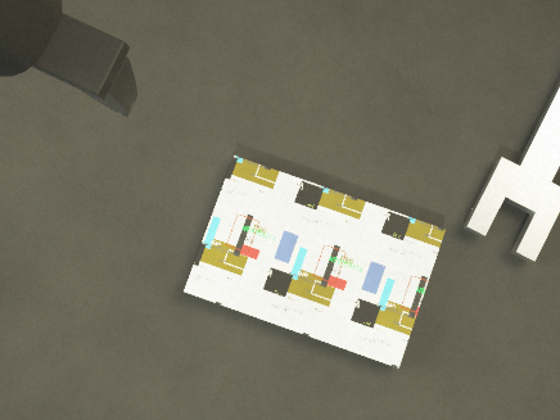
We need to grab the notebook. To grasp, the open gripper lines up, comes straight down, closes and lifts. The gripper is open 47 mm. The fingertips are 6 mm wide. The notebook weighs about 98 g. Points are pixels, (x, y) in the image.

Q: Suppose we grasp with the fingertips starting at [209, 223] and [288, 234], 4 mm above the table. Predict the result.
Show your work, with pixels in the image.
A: Way in: a finger hits the notebook at [288, 230].
Answer: A finger hits the notebook on the way in.
